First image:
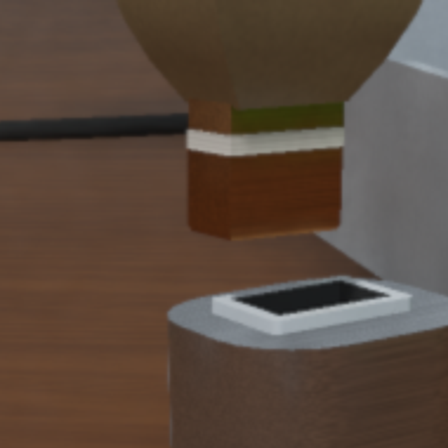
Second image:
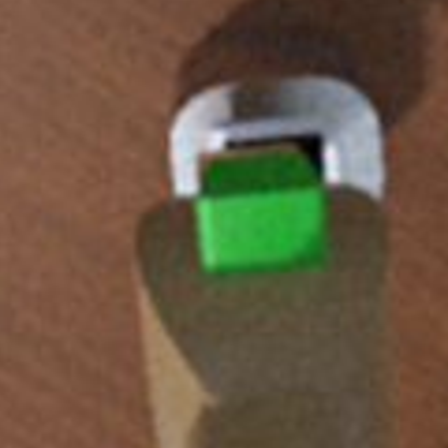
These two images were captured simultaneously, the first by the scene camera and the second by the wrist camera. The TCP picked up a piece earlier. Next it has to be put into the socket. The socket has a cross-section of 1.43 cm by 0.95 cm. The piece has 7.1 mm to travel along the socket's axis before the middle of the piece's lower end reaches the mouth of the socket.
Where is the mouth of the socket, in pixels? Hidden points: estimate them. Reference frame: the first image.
(310, 297)
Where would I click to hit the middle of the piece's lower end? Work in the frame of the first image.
(263, 230)
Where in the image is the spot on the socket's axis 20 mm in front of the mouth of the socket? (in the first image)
(312, 105)
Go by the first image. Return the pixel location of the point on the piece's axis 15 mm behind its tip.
(266, 84)
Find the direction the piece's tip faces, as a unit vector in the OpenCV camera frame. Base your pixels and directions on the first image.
[0.03, 0.94, 0.33]
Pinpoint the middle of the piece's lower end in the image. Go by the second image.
(247, 174)
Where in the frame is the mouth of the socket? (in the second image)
(275, 165)
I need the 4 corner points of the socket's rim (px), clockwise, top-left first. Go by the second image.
(221, 141), (323, 131), (328, 190), (228, 199)
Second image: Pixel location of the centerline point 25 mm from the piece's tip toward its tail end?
(262, 281)
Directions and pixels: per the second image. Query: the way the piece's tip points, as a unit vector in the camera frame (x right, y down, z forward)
[-0.04, -0.34, 0.94]
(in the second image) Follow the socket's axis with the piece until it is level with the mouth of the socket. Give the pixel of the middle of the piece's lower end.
(246, 147)
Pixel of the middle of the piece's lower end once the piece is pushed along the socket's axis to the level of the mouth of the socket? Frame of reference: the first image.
(263, 296)
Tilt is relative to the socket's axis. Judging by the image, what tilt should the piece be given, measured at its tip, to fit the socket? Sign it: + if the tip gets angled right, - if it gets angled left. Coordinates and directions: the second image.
2°
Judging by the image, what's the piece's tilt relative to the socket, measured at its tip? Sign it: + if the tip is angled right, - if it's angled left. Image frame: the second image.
-2°
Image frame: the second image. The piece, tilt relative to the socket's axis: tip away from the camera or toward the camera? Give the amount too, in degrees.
2° away
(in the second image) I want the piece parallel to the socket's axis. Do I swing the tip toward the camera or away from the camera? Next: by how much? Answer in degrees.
2° toward
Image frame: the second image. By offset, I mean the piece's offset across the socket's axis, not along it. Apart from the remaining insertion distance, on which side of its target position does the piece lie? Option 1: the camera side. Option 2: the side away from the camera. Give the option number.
1
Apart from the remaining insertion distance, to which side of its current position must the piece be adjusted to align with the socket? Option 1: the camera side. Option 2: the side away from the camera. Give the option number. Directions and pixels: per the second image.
2
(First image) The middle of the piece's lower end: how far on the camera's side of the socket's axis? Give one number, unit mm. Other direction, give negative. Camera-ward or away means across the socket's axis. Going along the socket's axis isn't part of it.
-0.7
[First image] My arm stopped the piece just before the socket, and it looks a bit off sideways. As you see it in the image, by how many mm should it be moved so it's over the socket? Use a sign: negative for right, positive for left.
-5.0 mm
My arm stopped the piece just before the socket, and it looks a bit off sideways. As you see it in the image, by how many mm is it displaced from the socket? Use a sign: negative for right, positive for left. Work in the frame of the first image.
+5.0 mm
